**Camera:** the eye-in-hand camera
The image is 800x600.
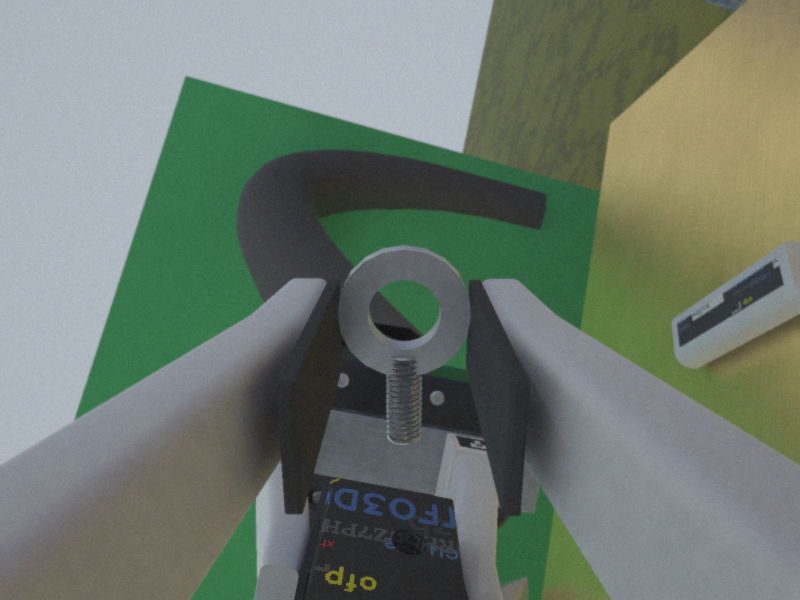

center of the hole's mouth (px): [410, 541]
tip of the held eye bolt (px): [403, 436]
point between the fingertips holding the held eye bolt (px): [404, 323]
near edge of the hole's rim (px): [407, 554]
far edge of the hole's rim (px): [412, 529]
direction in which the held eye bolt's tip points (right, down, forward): [0.00, 0.96, 0.29]
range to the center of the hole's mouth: 11.1 cm
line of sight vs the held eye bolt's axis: 59°

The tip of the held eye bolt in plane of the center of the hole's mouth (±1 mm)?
no
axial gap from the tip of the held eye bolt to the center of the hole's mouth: 20.5 mm
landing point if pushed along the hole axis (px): [381, 536]

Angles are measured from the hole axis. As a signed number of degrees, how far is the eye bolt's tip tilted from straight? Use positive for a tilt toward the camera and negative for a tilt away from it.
-3°

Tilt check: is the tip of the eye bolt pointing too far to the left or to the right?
right

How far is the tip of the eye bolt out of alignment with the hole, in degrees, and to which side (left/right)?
11 degrees, right
